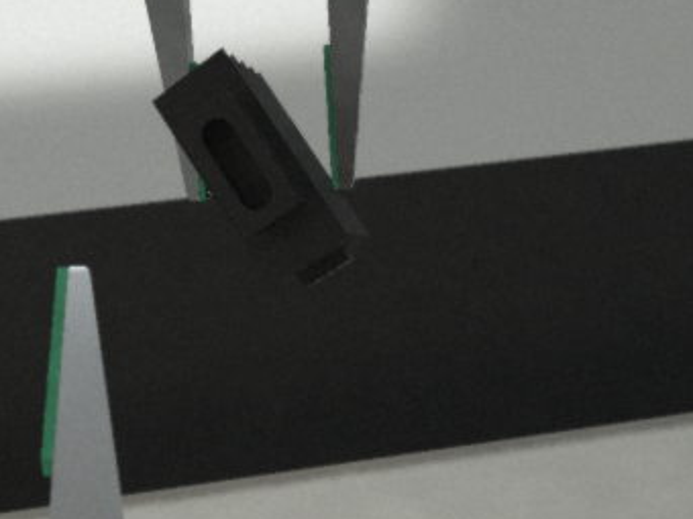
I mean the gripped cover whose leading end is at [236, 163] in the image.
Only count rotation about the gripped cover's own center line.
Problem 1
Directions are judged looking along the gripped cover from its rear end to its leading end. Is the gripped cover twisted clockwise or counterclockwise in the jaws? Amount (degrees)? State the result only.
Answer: 30 deg clockwise
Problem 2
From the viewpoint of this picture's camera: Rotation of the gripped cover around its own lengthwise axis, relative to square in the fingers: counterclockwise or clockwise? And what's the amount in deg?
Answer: 30 deg counterclockwise
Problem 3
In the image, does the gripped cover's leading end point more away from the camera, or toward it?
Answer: Toward
